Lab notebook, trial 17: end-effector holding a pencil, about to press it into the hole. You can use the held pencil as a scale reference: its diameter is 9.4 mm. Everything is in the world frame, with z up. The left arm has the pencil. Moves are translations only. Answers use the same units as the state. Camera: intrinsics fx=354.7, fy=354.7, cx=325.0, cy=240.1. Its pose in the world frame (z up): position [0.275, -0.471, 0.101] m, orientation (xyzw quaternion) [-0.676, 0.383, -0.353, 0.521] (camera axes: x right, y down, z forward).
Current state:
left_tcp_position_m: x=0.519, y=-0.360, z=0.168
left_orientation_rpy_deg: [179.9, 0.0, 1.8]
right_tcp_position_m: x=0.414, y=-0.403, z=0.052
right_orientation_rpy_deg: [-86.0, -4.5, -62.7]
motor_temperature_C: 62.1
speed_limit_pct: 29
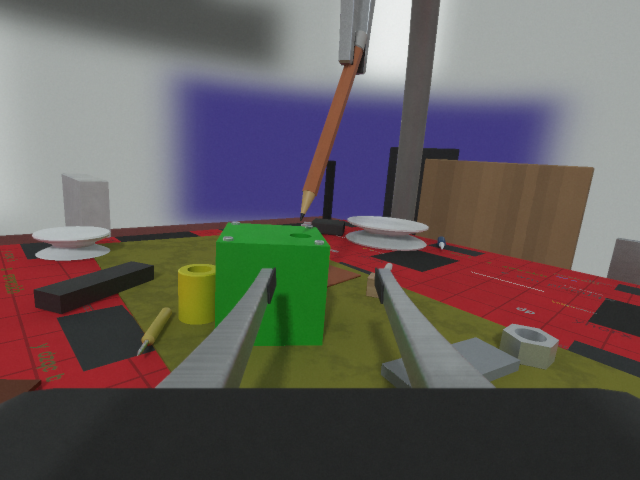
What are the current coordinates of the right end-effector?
x=0.414, y=-0.403, z=0.052
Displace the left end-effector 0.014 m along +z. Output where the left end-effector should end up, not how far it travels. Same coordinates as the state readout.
x=0.519, y=-0.360, z=0.182
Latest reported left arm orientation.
[179.9, 0.0, 1.8]
